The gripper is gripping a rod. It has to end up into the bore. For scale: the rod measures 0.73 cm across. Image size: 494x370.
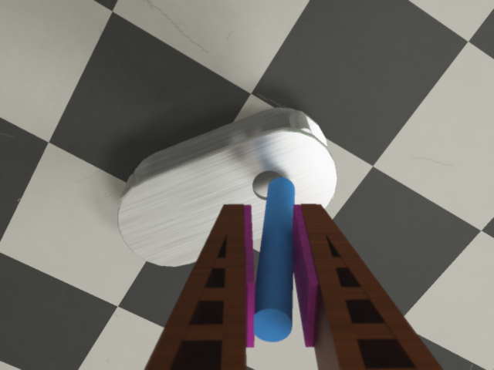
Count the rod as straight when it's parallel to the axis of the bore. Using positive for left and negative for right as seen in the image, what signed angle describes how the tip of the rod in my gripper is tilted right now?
-6°
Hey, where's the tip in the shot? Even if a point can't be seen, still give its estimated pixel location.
(281, 189)
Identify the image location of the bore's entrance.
(268, 185)
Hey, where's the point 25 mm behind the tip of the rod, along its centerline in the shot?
(277, 237)
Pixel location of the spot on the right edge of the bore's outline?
(285, 183)
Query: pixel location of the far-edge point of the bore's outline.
(271, 200)
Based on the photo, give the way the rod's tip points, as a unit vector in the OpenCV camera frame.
[0.09, -0.42, 0.90]
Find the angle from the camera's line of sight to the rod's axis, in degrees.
25
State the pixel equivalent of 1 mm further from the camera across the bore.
3.3
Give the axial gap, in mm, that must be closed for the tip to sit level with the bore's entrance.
3 mm
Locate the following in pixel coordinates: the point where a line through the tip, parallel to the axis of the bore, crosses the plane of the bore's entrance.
(280, 184)
